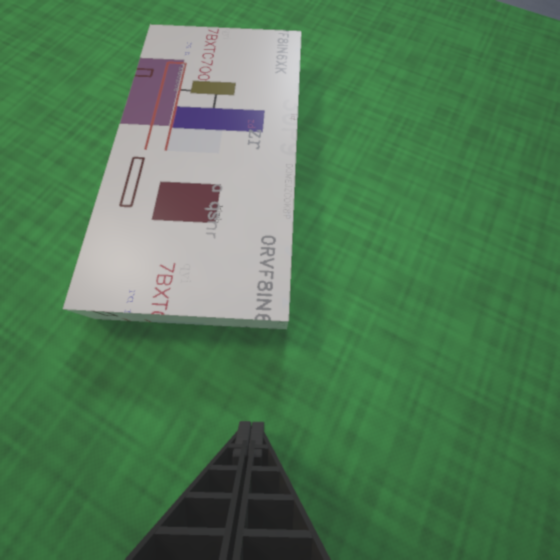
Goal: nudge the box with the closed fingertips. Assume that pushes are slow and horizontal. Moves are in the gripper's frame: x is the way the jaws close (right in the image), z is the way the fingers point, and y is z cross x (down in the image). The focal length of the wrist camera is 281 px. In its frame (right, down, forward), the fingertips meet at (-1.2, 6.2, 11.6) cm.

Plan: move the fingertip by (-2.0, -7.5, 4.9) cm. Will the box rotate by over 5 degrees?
No.

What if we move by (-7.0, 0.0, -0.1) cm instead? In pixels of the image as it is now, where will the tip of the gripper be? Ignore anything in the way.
(80, 428)
